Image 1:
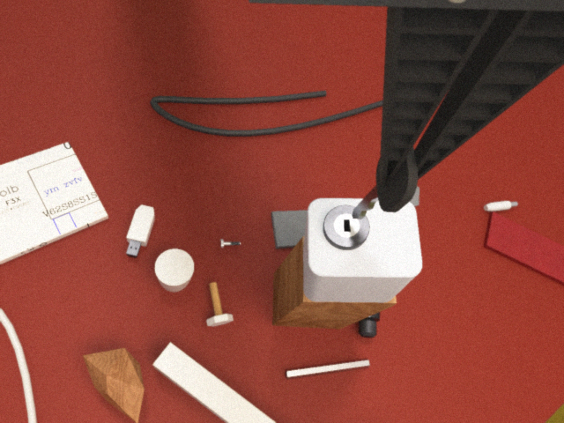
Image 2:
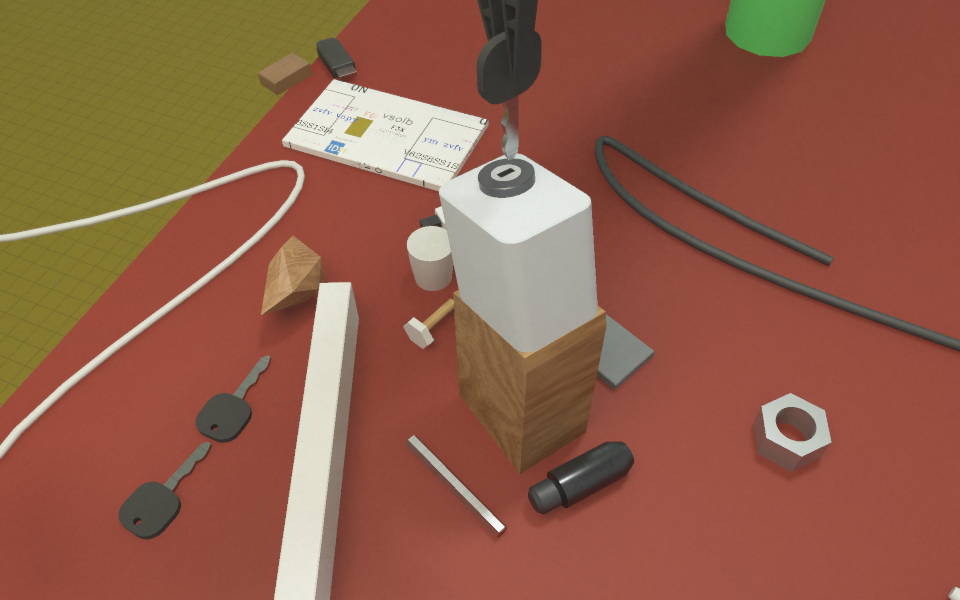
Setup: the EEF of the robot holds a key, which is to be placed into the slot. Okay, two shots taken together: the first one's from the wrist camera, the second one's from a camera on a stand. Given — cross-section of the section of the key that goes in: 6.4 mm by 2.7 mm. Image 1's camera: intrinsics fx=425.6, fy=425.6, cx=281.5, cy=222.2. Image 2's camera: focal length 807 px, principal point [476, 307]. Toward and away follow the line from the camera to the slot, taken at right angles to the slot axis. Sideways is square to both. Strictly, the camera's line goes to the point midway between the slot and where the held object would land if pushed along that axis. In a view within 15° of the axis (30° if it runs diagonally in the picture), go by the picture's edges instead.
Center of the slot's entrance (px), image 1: [346, 225]
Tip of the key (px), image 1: [354, 217]
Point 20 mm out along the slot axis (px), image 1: [352, 208]
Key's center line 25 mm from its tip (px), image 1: [375, 195]
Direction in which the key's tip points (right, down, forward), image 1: [-0.22, 0.36, 0.91]
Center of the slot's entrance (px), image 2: [505, 172]
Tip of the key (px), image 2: [509, 157]
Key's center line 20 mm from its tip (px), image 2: [509, 117]
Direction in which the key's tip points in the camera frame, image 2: [0.03, 0.61, 0.79]
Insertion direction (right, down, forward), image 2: [0.14, 0.75, 0.65]
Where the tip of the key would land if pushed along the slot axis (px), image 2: [511, 174]
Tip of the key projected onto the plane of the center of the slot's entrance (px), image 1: [352, 223]

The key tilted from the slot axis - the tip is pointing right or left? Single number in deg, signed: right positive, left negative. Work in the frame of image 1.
-12

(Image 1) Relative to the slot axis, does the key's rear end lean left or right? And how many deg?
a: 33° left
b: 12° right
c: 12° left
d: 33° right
b

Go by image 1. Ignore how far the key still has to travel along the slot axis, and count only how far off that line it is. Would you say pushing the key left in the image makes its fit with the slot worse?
No

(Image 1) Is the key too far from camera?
Yes

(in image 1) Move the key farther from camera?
No
